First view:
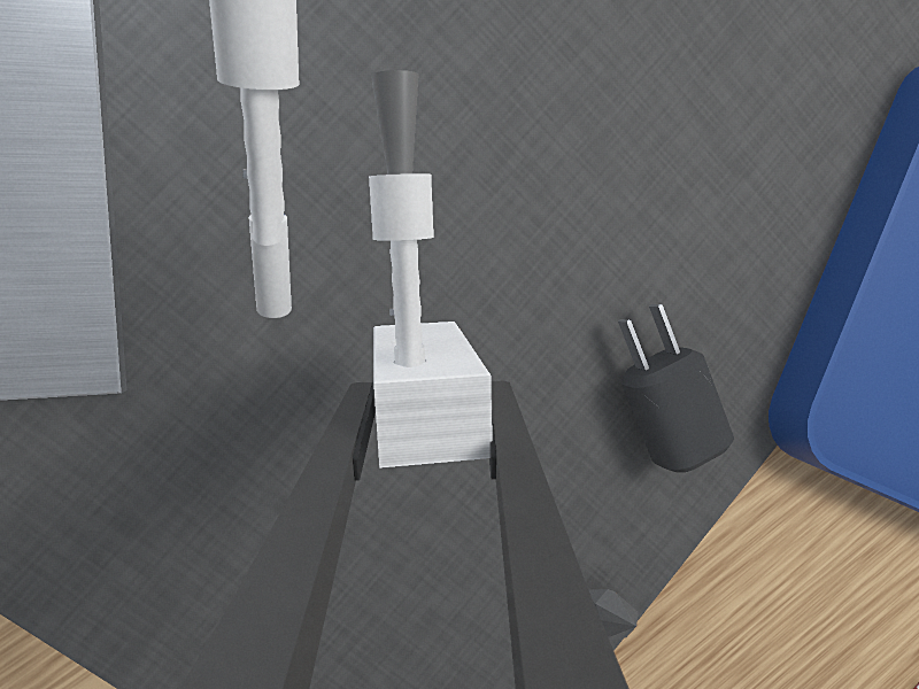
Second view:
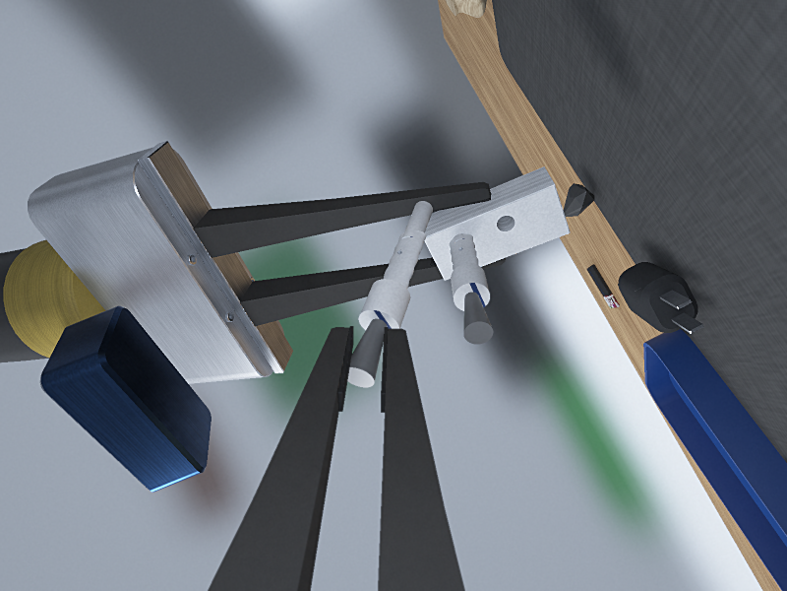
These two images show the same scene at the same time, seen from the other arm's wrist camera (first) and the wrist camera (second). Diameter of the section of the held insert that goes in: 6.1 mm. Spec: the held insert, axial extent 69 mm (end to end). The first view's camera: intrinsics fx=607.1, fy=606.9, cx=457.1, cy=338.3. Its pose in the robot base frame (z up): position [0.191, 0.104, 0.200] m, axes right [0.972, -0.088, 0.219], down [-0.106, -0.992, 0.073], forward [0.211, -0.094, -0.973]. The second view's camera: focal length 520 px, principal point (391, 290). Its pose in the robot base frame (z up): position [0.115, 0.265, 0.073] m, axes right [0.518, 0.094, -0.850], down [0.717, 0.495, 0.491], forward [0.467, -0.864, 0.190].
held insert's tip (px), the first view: (274, 310)
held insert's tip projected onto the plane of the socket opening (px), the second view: (422, 191)
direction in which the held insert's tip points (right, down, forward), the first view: [-0.10, 0.84, 0.53]
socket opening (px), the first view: (405, 341)
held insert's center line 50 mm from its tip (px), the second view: (380, 321)
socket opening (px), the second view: (505, 223)
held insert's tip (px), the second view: (424, 207)
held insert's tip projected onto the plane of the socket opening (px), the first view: (281, 376)
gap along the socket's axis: 12.8 mm
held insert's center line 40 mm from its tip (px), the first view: (258, 77)
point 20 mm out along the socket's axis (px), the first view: (400, 254)
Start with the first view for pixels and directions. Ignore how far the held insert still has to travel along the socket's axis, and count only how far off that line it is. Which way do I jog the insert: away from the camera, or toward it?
away
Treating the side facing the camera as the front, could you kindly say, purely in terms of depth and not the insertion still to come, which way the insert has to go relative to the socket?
Toward the back
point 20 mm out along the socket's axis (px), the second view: (515, 251)
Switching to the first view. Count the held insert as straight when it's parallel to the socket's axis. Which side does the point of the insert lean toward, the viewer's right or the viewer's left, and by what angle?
The viewer's left, 4°
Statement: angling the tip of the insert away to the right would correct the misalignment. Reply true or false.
true
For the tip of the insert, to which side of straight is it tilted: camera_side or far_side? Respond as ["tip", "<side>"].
["tip", "far_side"]
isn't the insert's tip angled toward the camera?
no
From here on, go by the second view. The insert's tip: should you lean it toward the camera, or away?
away
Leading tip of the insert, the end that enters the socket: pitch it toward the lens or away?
Away
